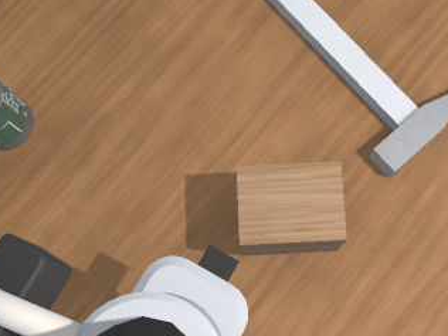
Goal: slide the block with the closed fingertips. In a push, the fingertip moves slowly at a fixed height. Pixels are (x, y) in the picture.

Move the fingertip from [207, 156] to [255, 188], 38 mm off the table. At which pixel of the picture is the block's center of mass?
[289, 211]

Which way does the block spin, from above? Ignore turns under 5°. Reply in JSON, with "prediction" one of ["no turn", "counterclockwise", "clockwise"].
{"prediction": "no turn"}
